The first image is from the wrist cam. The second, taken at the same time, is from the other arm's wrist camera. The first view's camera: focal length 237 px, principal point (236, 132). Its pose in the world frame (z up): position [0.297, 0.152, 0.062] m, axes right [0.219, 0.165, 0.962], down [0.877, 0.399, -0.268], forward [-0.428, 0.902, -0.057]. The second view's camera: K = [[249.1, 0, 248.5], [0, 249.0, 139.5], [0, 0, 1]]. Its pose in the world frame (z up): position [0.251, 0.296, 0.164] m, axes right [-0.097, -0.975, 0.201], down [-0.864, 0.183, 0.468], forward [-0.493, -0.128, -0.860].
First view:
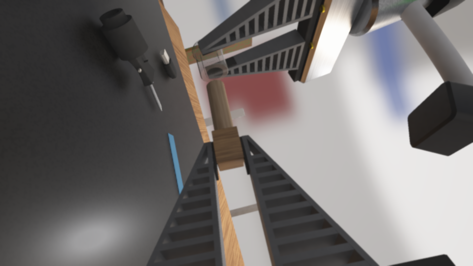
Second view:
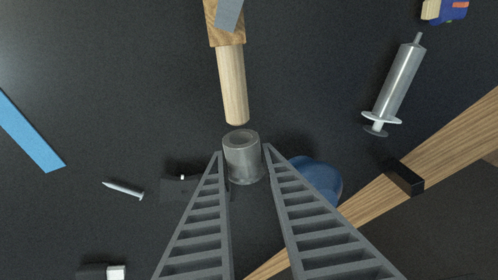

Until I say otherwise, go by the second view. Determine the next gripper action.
Tilt the grasped peg's back end 2° left and 4° to the near side, pivoting on its tip. Move the grasped peg 1.9 mm to the near side. Then push it straight in.

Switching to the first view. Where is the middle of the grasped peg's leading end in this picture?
(214, 84)

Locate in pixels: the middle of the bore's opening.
(214, 73)

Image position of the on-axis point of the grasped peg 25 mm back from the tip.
(221, 115)

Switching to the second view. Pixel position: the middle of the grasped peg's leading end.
(238, 121)

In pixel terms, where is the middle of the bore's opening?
(240, 137)

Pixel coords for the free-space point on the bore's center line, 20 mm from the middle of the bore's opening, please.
(234, 103)

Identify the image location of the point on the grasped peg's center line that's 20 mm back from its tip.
(233, 83)

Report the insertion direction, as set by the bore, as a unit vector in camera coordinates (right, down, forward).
[0.12, 0.83, 0.54]

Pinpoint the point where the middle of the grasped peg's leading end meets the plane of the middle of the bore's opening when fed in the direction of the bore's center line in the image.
(240, 136)

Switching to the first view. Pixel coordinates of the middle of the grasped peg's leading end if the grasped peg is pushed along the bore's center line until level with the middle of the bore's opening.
(211, 74)

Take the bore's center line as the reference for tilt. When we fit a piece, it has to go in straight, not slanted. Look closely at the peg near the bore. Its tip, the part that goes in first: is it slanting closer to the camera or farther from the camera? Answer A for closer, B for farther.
B

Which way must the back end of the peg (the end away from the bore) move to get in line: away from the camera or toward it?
Away from the camera
